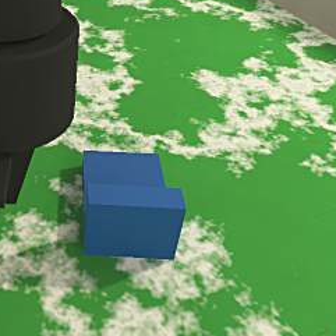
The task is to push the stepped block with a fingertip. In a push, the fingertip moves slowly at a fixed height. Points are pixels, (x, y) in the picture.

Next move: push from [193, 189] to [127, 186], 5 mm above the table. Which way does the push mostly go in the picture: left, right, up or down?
left

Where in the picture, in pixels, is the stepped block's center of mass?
[126, 203]

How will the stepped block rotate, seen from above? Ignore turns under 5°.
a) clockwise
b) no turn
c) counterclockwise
c
